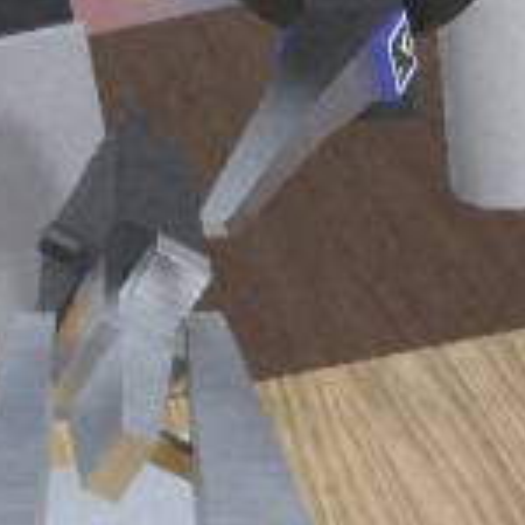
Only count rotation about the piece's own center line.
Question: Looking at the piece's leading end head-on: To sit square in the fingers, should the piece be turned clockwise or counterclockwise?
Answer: clockwise

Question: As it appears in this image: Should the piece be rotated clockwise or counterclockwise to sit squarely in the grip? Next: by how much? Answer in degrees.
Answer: 30° counterclockwise
